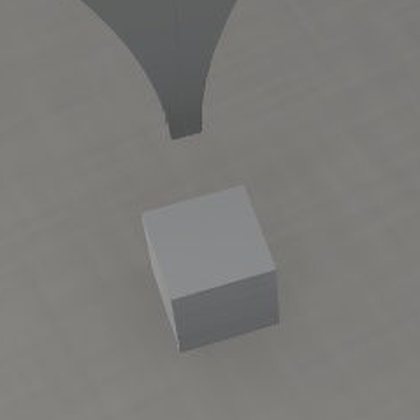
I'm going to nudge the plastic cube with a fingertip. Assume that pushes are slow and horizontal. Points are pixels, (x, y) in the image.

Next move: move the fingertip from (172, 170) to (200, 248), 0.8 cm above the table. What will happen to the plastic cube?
It slides along with almost no turn.

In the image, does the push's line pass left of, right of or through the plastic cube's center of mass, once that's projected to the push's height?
Through it

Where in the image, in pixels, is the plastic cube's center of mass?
(211, 269)

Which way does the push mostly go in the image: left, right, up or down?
down
